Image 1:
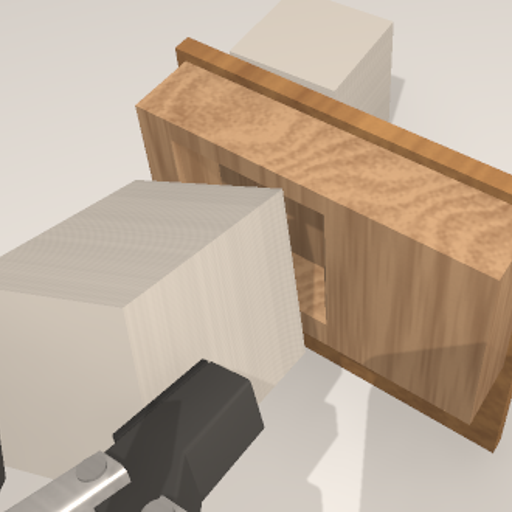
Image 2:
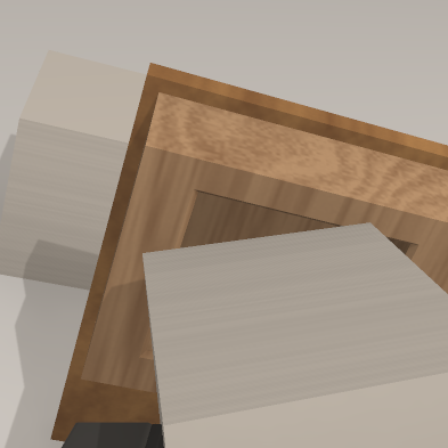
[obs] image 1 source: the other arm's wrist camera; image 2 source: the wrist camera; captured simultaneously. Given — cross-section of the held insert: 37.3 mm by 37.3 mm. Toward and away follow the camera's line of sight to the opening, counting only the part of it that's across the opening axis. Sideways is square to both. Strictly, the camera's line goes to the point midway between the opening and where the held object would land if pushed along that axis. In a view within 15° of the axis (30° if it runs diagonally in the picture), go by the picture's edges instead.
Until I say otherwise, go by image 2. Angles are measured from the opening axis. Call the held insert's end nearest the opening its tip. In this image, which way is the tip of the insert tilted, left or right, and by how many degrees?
Left, 11 degrees

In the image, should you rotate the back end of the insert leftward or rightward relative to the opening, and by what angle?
Leftward, 11°

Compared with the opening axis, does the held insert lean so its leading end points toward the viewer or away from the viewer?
away

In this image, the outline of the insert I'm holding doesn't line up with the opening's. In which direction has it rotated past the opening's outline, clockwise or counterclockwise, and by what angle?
Counterclockwise, 19°.

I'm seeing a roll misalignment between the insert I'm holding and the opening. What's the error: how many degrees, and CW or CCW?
19° CCW
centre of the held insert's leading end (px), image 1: (219, 264)
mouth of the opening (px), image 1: (251, 235)
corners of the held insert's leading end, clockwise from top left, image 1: (135, 179), (282, 188), (305, 352), (164, 329)
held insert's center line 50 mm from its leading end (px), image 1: (61, 390)
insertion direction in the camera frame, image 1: [0.55, -0.60, 0.57]
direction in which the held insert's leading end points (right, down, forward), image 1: [0.45, -0.31, 0.84]
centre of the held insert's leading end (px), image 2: (268, 344)
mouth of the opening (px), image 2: (274, 302)
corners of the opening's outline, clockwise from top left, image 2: (197, 195), (411, 247), (337, 392), (145, 354)
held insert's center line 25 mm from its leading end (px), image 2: (302, 422)
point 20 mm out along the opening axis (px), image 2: (274, 392)
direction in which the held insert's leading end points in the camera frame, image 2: [-0.26, -0.19, 0.95]
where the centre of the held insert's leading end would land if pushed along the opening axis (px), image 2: (268, 301)
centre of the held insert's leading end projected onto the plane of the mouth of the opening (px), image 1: (247, 233)

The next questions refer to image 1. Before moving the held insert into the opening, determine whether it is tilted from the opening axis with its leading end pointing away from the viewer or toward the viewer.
away

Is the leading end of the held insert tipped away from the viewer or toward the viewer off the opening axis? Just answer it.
away
